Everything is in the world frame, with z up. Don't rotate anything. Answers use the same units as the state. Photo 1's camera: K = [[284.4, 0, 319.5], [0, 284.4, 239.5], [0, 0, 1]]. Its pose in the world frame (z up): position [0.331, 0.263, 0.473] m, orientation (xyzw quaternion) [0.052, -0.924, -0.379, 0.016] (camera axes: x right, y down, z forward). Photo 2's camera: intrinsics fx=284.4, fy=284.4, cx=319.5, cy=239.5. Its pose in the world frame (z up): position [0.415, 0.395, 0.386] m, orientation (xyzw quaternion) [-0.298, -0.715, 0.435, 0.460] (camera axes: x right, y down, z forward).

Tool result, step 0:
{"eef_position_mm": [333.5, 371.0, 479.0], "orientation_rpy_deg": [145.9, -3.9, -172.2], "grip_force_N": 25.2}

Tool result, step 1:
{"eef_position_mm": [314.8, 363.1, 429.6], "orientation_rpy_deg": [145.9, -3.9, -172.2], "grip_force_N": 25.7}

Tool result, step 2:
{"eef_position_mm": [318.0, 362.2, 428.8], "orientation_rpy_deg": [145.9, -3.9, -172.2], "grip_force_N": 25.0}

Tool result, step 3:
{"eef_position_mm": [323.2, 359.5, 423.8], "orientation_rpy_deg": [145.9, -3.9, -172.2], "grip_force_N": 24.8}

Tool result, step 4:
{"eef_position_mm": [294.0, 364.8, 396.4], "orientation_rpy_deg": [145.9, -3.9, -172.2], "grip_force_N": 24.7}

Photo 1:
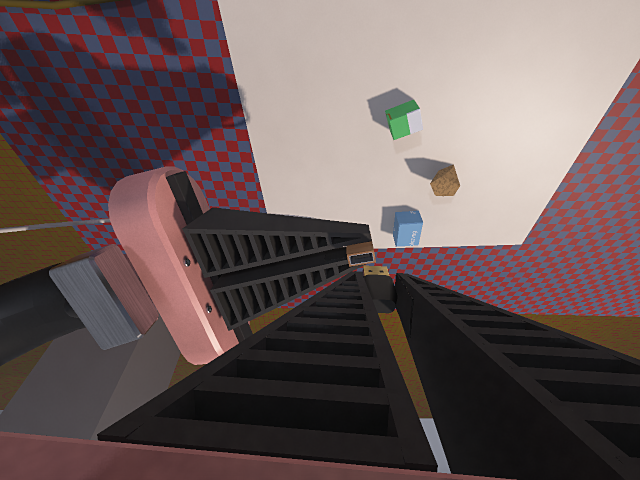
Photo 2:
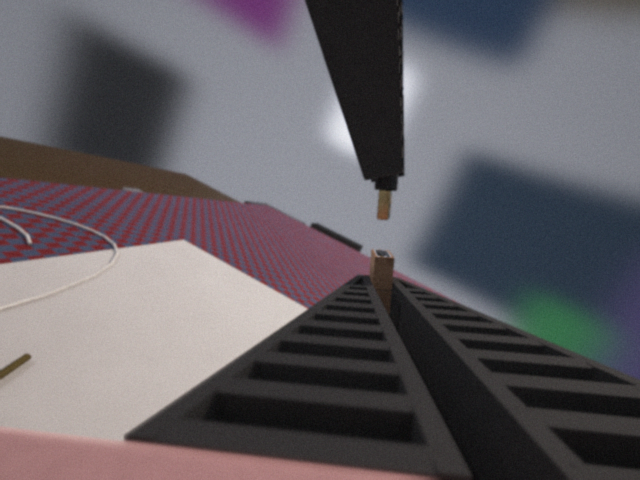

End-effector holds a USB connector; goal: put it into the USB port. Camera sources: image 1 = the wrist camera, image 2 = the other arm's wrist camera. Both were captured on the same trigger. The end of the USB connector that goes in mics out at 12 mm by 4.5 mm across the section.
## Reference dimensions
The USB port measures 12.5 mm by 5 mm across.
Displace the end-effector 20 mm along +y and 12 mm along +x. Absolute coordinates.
[306.0, 384.8, 396.4]

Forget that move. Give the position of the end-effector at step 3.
[323.2, 359.5, 423.8]

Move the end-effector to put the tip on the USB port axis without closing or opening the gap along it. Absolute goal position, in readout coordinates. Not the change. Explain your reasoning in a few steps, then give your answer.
Now at [294.0, 364.8, 396.4]
Move by [5.7, 1.9, 0.0]
x: 294.0 + 5.7 = 299.7
y: 364.8 + 1.9 = 366.7
z: 396.4 + 0.0 = 396.4
=> [299.7, 366.7, 396.4]
